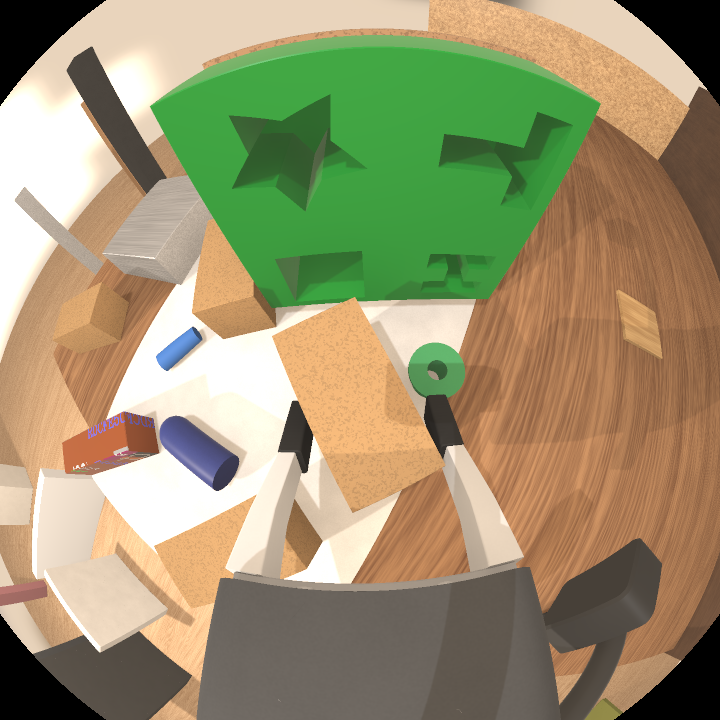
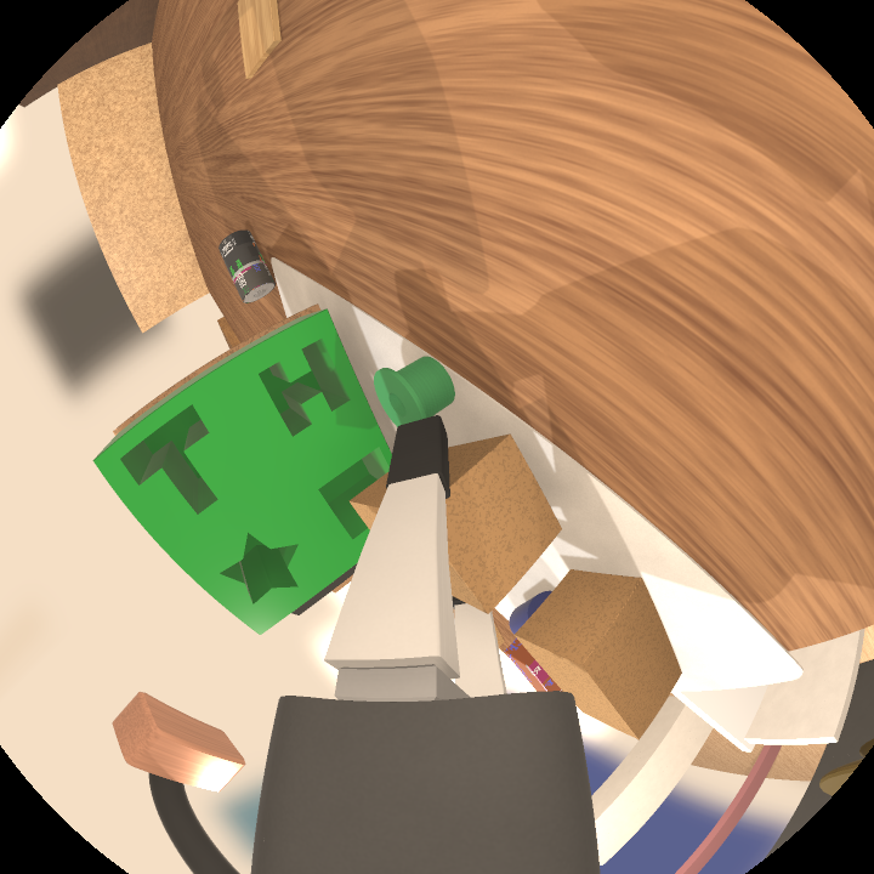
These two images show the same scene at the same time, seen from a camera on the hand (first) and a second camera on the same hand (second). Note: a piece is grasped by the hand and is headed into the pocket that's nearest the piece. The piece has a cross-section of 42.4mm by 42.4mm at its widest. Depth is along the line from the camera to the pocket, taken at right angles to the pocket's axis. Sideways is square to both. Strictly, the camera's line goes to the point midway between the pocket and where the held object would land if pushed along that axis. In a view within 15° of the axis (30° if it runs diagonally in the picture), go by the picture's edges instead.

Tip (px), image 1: (320, 332)
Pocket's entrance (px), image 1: (324, 279)
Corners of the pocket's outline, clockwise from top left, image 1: (274, 259), (362, 250), (364, 297), (295, 301)
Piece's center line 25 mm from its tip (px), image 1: (340, 374)
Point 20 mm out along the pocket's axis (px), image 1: (323, 311)
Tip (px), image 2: (402, 509)
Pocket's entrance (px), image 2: (365, 495)
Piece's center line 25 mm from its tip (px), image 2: (422, 512)
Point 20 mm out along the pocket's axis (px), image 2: (381, 508)
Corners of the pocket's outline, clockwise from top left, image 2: (318, 489), (379, 446), (405, 499), (352, 539)
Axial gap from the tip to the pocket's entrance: 28.4 mm
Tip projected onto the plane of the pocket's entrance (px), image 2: (377, 490)
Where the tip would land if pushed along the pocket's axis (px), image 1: (322, 287)
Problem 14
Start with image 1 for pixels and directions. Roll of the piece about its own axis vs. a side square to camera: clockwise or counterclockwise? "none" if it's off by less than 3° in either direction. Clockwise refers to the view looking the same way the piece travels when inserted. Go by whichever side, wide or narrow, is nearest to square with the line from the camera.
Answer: none
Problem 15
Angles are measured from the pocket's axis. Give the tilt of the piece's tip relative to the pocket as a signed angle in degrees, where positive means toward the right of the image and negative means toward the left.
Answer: -24°
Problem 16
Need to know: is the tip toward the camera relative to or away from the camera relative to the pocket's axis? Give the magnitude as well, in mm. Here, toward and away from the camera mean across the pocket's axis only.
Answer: 8.6 mm away
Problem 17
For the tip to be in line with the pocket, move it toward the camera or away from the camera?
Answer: Toward
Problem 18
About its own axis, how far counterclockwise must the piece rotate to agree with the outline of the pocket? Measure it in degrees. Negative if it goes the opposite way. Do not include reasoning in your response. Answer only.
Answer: 0
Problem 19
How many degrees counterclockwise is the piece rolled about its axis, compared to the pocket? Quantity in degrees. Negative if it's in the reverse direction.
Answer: 0
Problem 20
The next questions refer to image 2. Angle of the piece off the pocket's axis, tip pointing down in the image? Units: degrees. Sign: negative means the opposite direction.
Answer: 9
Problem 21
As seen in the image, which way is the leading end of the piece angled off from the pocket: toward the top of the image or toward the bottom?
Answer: bottom
